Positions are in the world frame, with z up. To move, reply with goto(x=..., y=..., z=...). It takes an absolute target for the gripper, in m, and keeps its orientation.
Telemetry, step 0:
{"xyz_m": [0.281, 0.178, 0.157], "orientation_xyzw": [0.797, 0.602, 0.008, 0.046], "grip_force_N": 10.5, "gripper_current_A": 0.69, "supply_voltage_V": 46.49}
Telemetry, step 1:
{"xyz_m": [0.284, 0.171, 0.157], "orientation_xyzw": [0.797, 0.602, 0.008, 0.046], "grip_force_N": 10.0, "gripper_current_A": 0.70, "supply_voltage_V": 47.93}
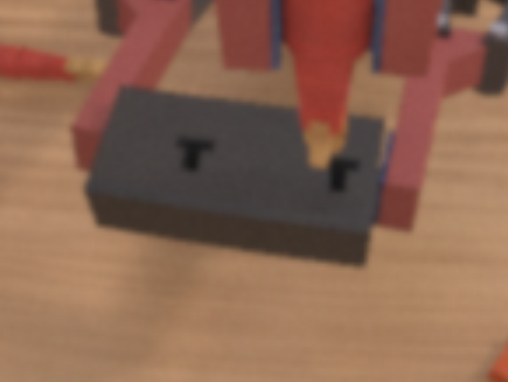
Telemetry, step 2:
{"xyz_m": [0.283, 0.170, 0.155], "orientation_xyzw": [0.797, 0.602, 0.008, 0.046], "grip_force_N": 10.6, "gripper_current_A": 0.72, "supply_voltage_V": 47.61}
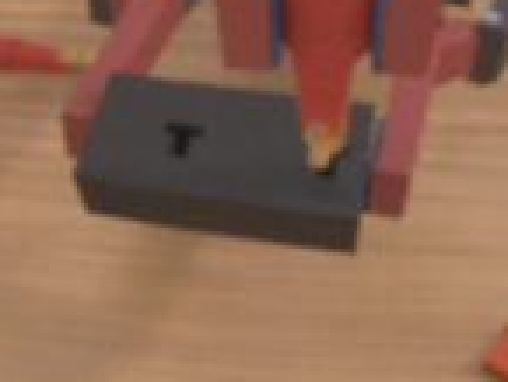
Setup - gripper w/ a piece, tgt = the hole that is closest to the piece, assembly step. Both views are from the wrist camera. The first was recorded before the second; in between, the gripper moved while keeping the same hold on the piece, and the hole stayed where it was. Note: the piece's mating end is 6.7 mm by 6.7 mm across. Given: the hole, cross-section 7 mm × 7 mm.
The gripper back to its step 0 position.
goto(x=0.281, y=0.178, z=0.157)
